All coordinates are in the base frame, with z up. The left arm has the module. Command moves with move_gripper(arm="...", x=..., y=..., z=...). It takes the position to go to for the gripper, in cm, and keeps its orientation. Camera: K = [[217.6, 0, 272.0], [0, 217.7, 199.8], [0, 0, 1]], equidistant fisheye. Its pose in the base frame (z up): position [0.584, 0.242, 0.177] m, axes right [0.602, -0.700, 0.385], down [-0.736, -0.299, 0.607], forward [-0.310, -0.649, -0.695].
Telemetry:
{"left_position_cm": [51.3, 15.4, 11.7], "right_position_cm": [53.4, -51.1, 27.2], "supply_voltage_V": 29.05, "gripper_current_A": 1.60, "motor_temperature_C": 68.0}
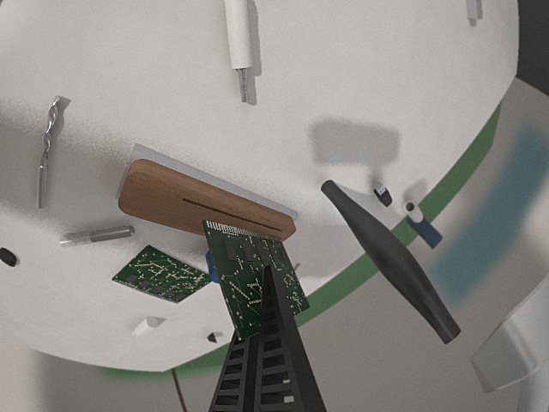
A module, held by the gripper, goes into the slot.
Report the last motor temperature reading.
68.0 C
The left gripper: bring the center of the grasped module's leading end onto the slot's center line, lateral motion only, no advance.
move_gripper(arm="left", x=51.3, y=16.0, z=11.7)
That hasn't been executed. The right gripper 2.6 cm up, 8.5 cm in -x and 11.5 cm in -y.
move_gripper(arm="right", x=44.9, y=-62.6, z=29.8)
